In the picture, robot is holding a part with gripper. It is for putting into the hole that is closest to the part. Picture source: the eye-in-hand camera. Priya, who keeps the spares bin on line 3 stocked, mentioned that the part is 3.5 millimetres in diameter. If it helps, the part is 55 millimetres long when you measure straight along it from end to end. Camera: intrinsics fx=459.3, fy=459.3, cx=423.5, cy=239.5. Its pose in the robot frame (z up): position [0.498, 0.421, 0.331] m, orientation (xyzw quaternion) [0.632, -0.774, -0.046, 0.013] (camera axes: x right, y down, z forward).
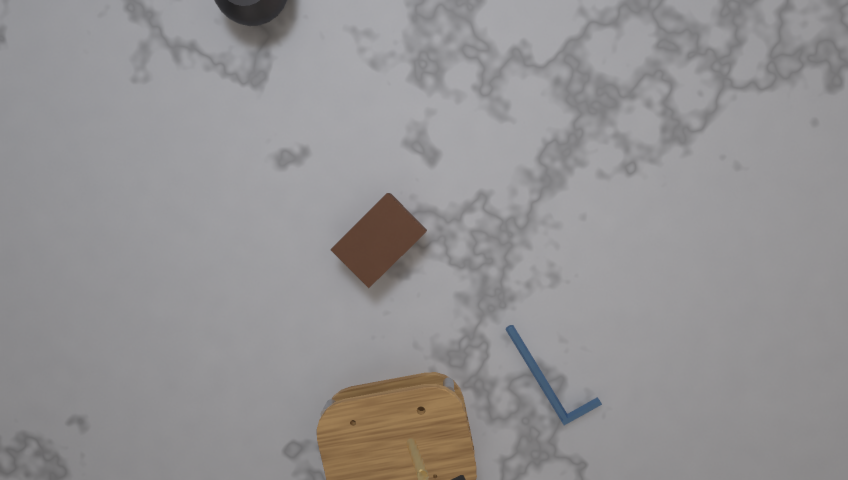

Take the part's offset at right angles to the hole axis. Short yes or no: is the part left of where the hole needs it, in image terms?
Yes
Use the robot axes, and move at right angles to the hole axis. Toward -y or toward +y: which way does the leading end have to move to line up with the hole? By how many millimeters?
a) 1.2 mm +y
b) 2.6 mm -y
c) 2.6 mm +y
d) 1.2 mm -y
d
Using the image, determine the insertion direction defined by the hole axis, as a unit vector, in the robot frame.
[0.00, 0.00, -1.00]
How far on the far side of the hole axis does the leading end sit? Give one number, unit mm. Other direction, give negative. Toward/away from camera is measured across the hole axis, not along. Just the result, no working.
-3.9
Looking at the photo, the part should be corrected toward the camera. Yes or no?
No
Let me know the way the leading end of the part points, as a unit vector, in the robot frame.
[-0.07, 0.23, -0.97]
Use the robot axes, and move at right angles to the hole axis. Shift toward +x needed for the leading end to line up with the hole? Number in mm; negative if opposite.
-4.5
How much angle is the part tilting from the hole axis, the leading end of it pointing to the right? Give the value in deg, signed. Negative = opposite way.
-11
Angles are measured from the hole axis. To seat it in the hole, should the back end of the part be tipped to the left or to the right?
left
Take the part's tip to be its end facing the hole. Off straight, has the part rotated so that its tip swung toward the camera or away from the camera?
Away from the camera
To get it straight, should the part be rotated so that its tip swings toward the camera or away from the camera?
Toward the camera
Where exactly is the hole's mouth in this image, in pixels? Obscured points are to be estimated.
[421, 410]
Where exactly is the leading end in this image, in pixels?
[411, 442]
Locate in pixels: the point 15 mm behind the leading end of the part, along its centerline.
[417, 461]
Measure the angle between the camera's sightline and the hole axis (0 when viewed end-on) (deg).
26
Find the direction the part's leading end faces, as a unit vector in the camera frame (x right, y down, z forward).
[-0.17, 0.03, 0.98]
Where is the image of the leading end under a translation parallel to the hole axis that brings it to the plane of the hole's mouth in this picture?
[416, 401]
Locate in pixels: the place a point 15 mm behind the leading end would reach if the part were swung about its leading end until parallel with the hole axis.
[408, 466]
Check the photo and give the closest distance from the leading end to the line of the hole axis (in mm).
4.7
